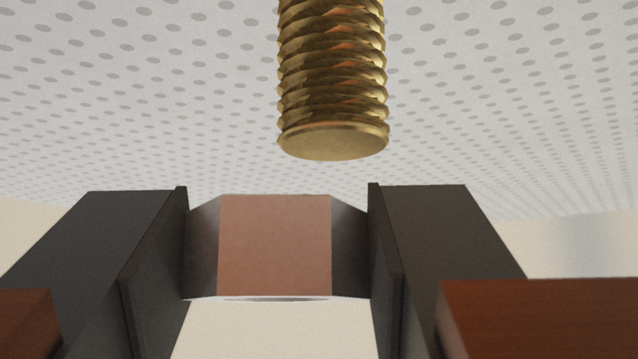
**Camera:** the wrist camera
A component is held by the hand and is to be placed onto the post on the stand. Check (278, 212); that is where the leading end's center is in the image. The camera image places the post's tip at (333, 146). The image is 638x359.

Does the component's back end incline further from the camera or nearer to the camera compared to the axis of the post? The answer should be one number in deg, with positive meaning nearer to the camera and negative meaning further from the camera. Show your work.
Leading end at (278, 212)
10 mm back along its center line: (277, 275)
If it were straight, that would be at (278, 276)
The difference has a component of 0.1 px nearer to the camera
At about 0.53 px/mm, that's 0.1 / 0.53 = 0.2 mm
Its back end leans asin(0.2 / 10) = 1° that way, so its leading end points further from the camera
Answer: 1

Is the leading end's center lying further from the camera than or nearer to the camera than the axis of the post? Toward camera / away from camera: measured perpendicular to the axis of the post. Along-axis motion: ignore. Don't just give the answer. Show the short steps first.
Leading end at (278, 212), post at (333, 146)
Gap along the axis ≈ 6.7 mm
Pushed straight on, it lands at (278, 171)
Its miss has a component of 24.1 px further from the camera
Scale that way ≈ 1.86 px/mm
Offset = 24.1 / 1.86 = 13.0 mm
Answer: Further
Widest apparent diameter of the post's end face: 104 px
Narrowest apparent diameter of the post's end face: 32 px
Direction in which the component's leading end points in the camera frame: [-0.01, -0.97, 0.26]
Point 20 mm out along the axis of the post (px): (337, 294)
